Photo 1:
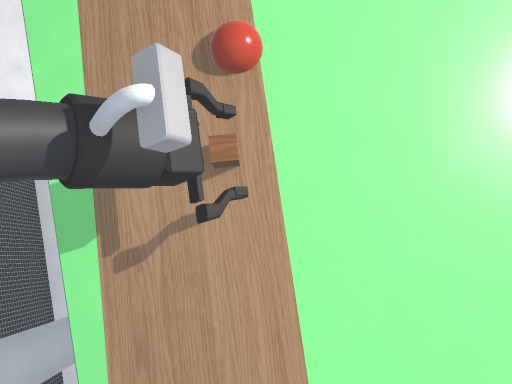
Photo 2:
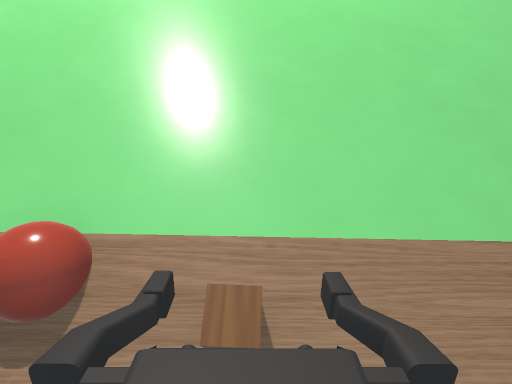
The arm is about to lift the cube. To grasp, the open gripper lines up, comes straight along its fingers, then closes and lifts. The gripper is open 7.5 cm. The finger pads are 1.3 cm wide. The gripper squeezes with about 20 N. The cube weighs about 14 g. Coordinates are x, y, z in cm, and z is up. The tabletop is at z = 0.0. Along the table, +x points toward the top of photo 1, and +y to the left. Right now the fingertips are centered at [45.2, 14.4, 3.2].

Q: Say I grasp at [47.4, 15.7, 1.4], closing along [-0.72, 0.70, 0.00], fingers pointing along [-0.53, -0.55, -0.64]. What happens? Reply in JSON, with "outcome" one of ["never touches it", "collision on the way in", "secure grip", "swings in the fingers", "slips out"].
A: {"outcome": "slips out"}
